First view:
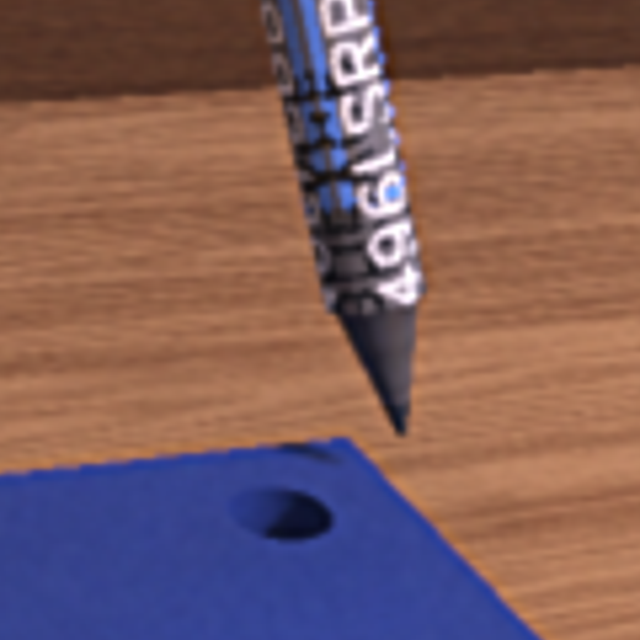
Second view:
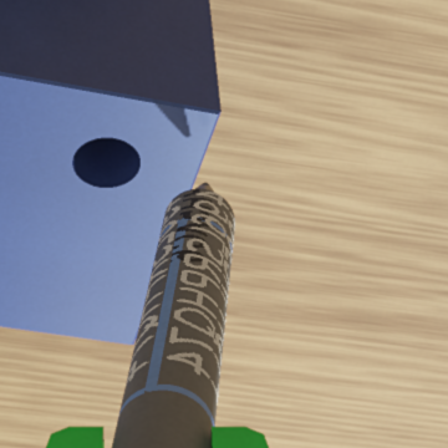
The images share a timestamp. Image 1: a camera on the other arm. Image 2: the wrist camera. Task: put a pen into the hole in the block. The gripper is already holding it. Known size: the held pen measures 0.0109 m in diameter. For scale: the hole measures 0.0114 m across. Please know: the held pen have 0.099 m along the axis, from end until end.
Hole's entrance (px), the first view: [280, 513]
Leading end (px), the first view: [402, 434]
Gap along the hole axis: 6 mm
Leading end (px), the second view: [205, 185]
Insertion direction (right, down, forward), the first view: [-0.11, 0.86, 0.50]
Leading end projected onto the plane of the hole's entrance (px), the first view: [394, 481]
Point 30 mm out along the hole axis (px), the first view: [320, 251]
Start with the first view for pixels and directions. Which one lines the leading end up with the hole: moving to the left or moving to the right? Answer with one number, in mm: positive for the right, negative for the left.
-11
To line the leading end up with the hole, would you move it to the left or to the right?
Left
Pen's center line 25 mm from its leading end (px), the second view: [195, 248]
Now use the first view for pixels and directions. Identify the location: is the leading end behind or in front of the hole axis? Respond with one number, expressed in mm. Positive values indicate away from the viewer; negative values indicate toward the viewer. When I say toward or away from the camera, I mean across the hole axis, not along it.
11
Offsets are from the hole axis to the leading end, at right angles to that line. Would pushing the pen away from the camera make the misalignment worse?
Yes
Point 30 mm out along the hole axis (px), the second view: [107, 298]
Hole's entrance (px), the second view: [106, 163]
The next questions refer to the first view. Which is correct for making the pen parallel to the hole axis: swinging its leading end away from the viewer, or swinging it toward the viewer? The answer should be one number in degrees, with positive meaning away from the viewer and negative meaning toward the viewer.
10
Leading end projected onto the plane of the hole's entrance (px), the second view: [203, 161]
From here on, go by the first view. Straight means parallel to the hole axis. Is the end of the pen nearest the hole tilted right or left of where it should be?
right
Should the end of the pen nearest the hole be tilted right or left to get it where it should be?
left
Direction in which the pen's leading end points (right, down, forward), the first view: [0.22, 0.93, 0.30]
